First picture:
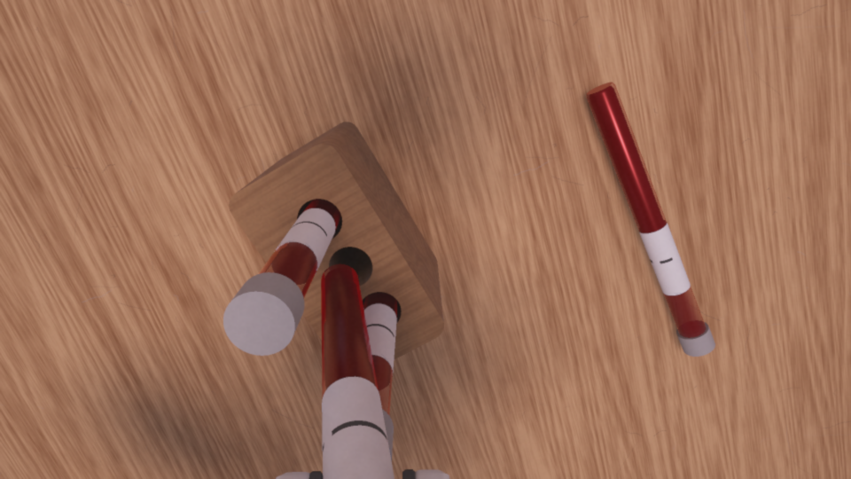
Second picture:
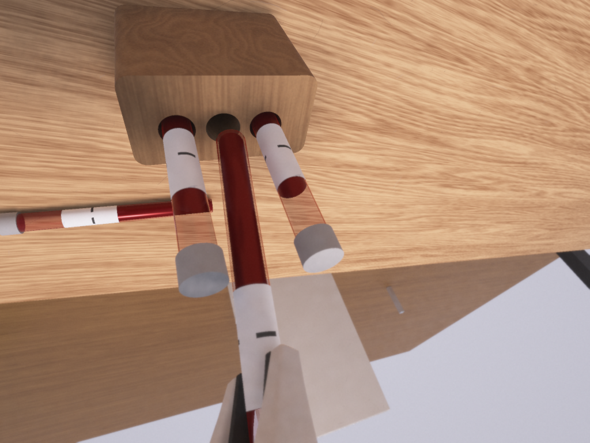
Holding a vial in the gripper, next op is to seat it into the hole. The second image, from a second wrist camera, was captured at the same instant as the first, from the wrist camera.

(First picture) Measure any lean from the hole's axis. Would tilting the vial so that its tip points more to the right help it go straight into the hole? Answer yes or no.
yes

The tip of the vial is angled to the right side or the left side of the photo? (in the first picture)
It is angled to the left side.

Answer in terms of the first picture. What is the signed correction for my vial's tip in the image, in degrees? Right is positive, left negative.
9°

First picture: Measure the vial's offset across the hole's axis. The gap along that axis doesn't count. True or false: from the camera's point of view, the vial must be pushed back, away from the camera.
False

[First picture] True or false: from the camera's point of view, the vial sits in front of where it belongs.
False

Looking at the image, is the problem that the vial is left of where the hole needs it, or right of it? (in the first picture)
It's left of it.

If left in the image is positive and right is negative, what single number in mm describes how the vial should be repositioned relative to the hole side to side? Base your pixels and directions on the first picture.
-1.7 mm
